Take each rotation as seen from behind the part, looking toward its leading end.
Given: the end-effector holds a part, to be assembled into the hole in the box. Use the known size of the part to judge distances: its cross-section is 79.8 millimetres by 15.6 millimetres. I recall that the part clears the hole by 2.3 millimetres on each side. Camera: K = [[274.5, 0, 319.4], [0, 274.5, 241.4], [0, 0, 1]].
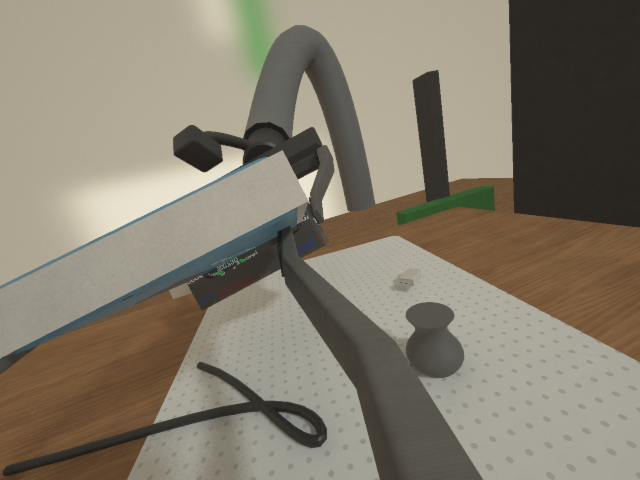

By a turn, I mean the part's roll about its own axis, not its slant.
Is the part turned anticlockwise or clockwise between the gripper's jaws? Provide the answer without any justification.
Anticlockwise
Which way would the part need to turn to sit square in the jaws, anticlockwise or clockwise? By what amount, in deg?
Clockwise, 20°
